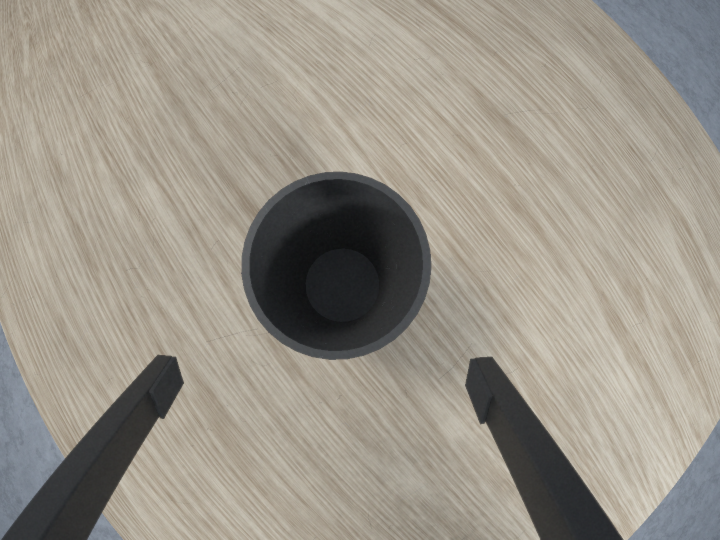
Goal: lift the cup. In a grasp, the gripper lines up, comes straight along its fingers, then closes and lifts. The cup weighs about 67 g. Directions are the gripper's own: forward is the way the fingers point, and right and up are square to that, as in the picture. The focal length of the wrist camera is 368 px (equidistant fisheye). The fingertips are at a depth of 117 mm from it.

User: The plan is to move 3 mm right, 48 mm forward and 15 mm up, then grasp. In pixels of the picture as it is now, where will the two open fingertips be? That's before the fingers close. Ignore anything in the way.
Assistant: (221, 278) and (447, 277)

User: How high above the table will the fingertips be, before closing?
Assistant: 83 mm

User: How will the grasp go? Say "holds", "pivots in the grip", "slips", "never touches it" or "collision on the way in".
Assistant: holds

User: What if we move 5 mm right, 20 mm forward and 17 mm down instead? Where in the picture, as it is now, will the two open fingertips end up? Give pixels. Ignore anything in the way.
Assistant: (220, 374) and (460, 374)

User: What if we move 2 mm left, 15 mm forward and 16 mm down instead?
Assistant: (199, 378) and (447, 380)
